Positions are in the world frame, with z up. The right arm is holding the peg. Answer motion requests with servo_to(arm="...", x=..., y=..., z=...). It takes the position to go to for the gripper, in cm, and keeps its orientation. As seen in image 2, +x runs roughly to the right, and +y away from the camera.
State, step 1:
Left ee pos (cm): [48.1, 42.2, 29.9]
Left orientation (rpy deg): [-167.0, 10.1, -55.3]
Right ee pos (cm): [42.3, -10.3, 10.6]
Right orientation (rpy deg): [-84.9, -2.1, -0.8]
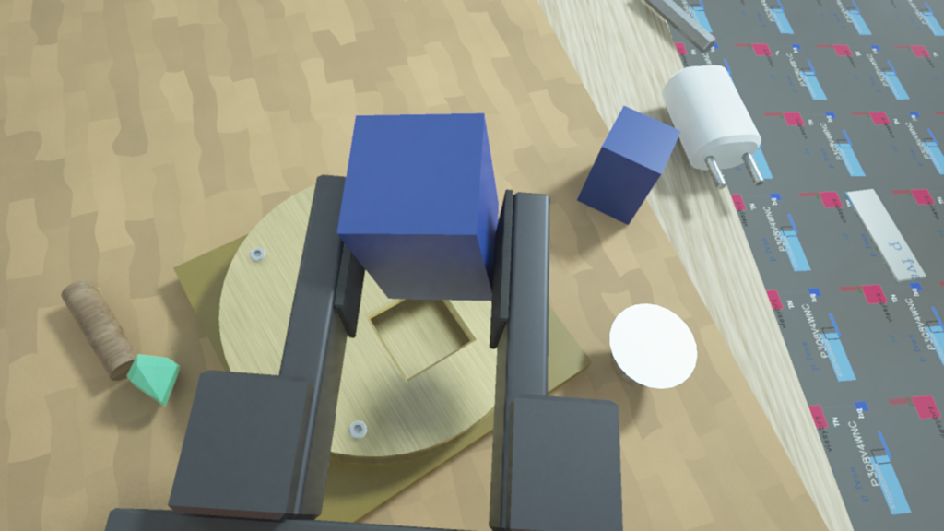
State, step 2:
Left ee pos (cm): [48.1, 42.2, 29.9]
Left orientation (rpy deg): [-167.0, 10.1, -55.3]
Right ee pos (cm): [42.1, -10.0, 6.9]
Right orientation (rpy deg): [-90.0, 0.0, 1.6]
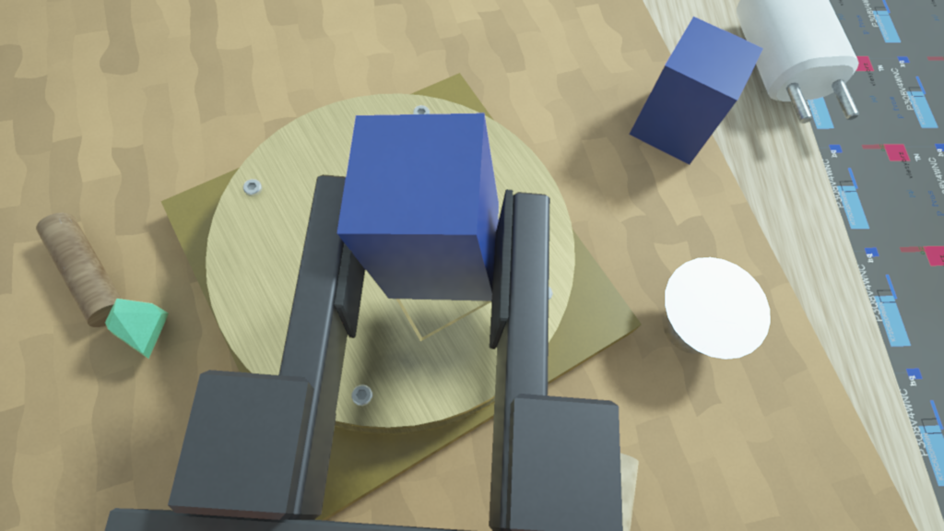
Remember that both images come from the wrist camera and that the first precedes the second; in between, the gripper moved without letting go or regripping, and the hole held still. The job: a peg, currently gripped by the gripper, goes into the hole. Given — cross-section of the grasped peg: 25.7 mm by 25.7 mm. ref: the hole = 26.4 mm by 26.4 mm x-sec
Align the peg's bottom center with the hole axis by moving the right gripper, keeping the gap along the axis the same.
servo_to(arm="right", x=42.0, y=-9.6, z=6.9)

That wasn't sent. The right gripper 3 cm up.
servo_to(arm="right", x=42.1, y=-10.0, z=9.9)
